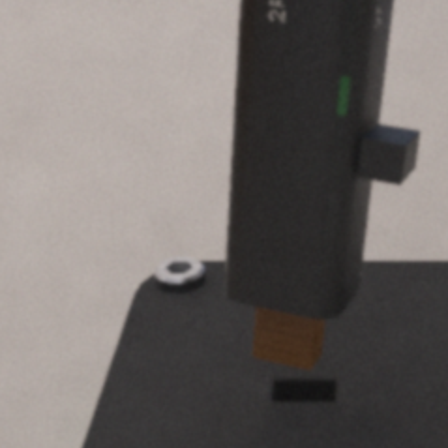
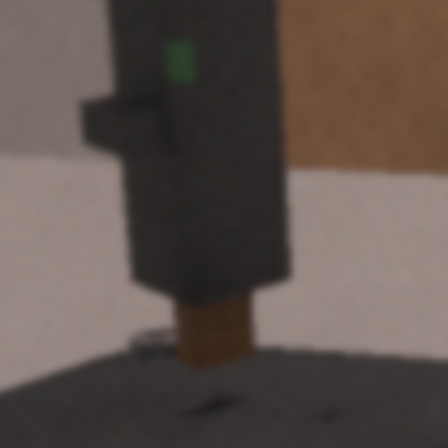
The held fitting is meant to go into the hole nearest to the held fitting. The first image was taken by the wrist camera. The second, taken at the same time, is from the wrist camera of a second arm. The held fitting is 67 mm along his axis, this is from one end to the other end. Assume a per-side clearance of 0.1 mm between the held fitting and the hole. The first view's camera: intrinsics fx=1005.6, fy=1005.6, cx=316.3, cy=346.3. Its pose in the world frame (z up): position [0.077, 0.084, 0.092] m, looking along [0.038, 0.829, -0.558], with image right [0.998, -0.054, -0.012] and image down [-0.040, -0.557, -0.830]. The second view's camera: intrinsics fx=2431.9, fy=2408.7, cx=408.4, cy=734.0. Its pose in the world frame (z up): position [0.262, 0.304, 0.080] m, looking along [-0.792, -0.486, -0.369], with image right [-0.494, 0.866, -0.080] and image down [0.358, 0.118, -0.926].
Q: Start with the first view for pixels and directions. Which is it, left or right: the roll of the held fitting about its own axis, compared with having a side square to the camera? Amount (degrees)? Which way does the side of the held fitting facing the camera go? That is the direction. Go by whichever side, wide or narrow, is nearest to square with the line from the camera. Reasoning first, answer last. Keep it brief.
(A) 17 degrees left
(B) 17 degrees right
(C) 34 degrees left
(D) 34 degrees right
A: Across its tip, its midline runs from (257, 350) to (317, 364)
Square to the camera, that would run from (255, 354) to (318, 359)
So it's rolled about 17° left
=> A

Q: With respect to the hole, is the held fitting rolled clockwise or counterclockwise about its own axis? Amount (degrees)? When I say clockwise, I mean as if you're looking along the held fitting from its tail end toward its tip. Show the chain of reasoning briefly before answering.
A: Across its tip, its midline runs from (257, 350) to (317, 364)
Matched to the hole, that would run from (255, 354) to (318, 360)
So it's rolled about 16° clockwise
=> 16 degrees clockwise

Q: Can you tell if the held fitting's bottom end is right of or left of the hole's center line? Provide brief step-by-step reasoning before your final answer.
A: Tip at (287, 357), hole at (304, 389)
Gap along the axis ≈ 4.2 mm
Pushed straight in, it lands at (288, 388)
Its miss has a component of 15.9 px left
Scale that way ≈ 9.06 px/mm
Offset = 15.9 / 9.06 = 1.8 mm
=> left

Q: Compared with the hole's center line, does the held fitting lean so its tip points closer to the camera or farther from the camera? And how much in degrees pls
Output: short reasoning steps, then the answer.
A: If it were straight, the held fitting would be seen about 56° from end-on
It's seen about 63° from end-on
Its tail end leans 63 - 56 = 7° farther from the camera, so its tip points closer to the camera
=> 7 degrees closer
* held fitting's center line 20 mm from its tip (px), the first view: (302, 178)
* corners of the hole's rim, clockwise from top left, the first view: (273, 378), (336, 379), (335, 400), (271, 400)
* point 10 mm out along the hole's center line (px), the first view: (302, 312)
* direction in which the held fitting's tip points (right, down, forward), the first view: [-0.09, 0.89, 0.44]
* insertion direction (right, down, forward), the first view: [0.01, 0.83, 0.56]
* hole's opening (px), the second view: (208, 405)
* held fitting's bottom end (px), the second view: (217, 357)
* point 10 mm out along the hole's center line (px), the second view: (196, 300)
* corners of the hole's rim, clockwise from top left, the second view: (168, 413), (215, 394), (248, 397), (201, 416)
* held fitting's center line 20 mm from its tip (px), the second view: (202, 149)
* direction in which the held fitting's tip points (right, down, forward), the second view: [0.02, 0.86, 0.51]
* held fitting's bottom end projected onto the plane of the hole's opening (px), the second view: (221, 401)

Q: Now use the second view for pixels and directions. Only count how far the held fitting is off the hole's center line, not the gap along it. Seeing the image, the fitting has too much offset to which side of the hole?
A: The right
